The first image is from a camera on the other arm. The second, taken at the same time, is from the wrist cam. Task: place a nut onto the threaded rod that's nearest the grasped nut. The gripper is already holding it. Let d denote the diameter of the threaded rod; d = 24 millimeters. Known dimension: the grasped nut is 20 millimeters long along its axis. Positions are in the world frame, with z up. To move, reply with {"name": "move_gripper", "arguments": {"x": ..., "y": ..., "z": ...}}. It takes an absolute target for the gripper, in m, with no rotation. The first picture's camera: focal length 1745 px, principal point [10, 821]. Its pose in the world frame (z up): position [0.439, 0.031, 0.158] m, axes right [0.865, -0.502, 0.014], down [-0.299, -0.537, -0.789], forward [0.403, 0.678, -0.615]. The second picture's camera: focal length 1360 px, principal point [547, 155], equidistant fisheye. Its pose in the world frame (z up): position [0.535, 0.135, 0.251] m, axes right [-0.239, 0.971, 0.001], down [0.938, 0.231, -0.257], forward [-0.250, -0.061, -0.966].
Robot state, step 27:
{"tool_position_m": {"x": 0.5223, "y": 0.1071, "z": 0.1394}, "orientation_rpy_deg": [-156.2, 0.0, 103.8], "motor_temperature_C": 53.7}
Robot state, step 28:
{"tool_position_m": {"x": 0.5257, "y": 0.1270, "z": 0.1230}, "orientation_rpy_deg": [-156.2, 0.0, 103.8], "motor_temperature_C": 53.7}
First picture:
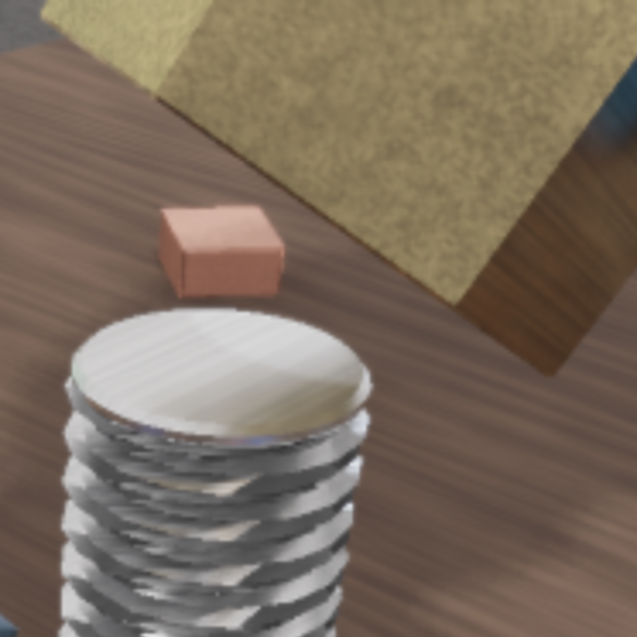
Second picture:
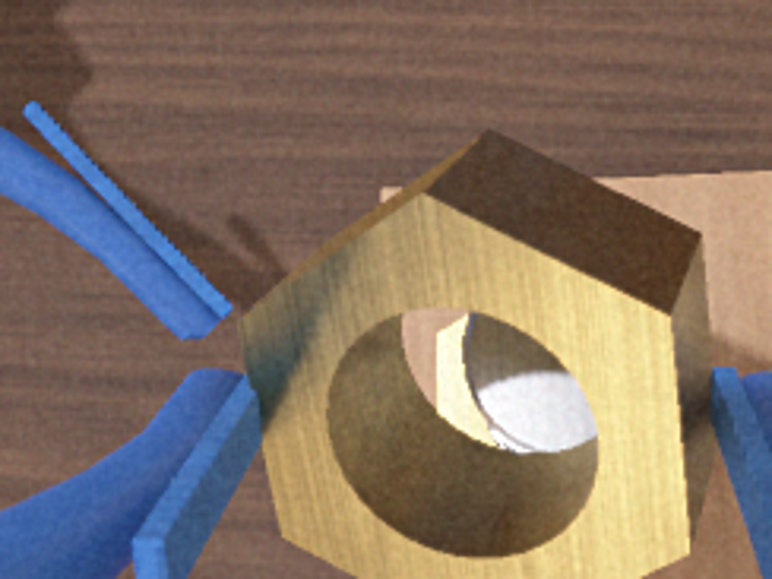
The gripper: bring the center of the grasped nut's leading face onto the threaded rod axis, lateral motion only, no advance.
{"name": "move_gripper", "arguments": {"x": 0.5239, "y": 0.1318, "z": 0.1230}}

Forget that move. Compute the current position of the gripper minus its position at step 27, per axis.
{"x": 0.0034, "y": 0.0199, "z": -0.0164}

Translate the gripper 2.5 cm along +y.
{"name": "move_gripper", "arguments": {"x": 0.5257, "y": 0.1520, "z": 0.1230}}
